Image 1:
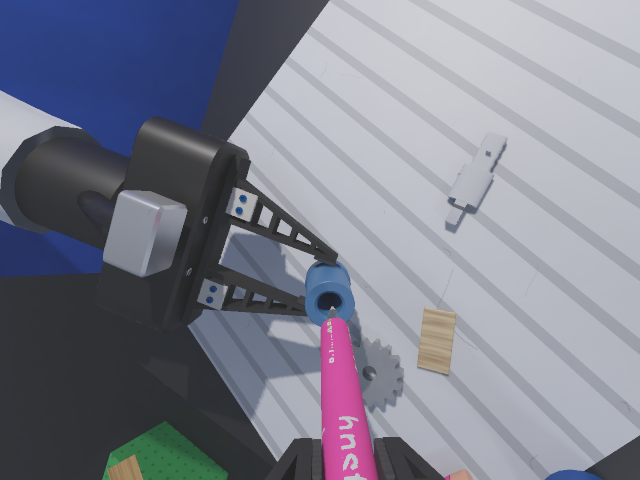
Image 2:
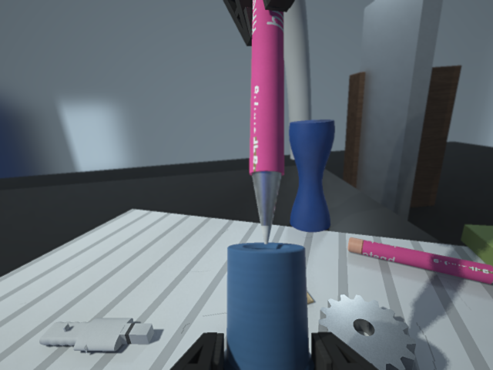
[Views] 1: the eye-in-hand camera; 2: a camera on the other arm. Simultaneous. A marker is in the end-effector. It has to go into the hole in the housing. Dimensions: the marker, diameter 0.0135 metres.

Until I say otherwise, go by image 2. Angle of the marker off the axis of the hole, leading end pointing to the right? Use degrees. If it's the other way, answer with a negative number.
-1
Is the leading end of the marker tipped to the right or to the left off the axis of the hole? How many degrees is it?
1° left
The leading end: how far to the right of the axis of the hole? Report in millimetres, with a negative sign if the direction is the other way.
+0.2
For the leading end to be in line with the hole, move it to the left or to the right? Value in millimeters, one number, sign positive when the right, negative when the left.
-0.2
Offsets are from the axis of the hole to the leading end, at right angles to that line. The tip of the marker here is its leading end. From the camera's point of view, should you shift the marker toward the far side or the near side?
The near side
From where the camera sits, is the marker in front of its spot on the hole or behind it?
behind
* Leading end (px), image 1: (332, 307)
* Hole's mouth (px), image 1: (329, 305)
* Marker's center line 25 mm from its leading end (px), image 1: (334, 329)
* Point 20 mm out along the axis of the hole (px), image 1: (331, 321)
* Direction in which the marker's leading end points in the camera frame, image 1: [0.00, -0.20, 0.98]
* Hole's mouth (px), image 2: (265, 246)
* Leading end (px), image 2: (266, 243)
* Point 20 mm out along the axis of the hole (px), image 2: (264, 191)
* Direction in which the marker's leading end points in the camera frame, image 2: [-0.02, 0.99, -0.15]
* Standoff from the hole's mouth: 0.7 mm
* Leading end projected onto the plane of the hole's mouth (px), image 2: (266, 245)
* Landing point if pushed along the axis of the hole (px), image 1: (332, 306)
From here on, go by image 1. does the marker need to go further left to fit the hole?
yes
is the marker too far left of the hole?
no
